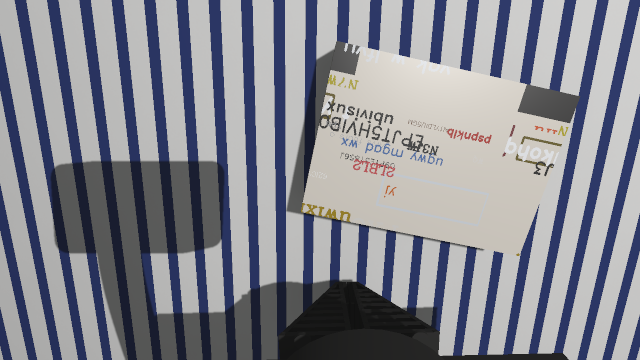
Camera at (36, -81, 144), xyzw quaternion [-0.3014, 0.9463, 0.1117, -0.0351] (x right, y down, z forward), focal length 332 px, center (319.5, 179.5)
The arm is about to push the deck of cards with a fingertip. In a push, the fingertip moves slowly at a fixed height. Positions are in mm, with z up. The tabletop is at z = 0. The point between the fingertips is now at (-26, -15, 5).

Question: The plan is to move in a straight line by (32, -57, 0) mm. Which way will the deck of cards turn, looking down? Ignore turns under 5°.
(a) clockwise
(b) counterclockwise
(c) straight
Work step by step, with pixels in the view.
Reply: The push goes from (346, 296) to (366, 159).
In the view, it goes mostly up.
The center of mass is at (427, 152).
The push's line passes left of the center of mass.
Pushing up, left of the center of mass, turns it clockwise.
Answer: a
